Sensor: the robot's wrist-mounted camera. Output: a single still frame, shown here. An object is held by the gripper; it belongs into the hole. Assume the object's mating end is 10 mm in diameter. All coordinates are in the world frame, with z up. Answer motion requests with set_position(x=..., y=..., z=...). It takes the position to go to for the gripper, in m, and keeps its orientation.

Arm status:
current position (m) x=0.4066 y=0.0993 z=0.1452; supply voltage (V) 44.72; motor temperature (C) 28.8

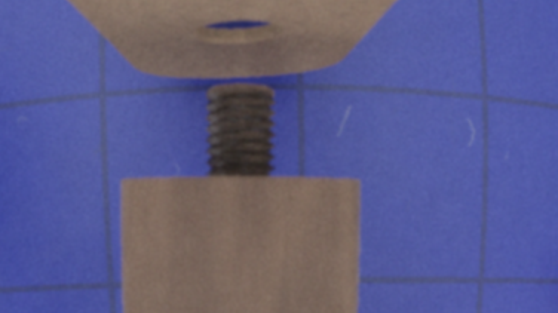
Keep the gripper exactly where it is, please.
set_position(x=0.4066, y=0.0993, z=0.1452)
